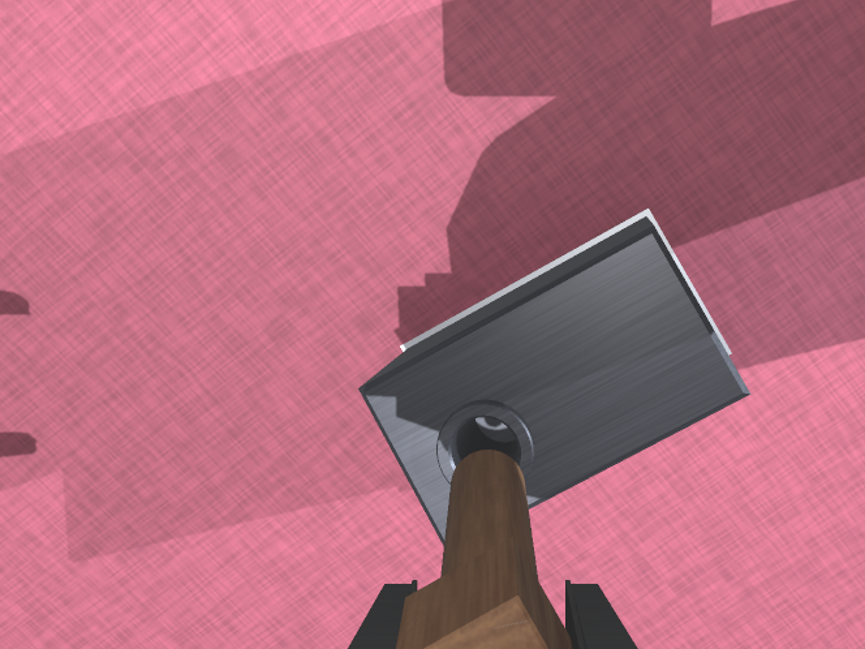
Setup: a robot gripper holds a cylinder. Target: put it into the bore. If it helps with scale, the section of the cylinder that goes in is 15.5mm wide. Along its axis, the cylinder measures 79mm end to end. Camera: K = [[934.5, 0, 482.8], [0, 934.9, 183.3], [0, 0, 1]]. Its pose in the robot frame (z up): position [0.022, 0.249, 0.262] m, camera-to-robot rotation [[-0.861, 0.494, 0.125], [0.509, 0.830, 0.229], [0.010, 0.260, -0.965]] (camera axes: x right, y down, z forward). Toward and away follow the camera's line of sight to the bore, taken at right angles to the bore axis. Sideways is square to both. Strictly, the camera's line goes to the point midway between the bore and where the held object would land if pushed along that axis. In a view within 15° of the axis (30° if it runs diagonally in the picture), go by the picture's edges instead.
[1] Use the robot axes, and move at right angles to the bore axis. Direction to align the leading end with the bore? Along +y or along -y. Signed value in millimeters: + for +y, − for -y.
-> -1.8

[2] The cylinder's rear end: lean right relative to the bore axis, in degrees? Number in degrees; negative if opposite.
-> 7

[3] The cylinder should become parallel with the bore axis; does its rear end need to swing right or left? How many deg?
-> Left, 7°

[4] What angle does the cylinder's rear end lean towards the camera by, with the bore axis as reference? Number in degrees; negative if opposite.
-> 4

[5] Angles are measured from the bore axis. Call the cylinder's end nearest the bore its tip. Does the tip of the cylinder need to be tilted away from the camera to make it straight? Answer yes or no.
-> no

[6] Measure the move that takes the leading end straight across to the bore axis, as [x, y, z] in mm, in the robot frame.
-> [3.9, -1.8, -0.5]

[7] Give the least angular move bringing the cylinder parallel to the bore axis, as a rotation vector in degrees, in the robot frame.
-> [4, 7, 2]

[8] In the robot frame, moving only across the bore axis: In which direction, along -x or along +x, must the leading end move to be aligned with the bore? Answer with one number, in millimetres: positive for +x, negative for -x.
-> 3.9

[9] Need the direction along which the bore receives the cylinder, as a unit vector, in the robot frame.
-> [0.00, 0.29, -0.96]

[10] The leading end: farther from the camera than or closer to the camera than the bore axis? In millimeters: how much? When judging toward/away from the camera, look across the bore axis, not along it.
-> Closer, 2.0 mm
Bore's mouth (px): [484, 452]
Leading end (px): [487, 486]
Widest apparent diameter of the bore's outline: 69 px
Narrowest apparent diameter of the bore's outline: 66 px
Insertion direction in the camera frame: [0.14, 0.00, 0.99]
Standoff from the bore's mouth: 25.5 mm
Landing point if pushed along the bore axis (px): [502, 451]
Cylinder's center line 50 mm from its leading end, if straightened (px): [444, 591]
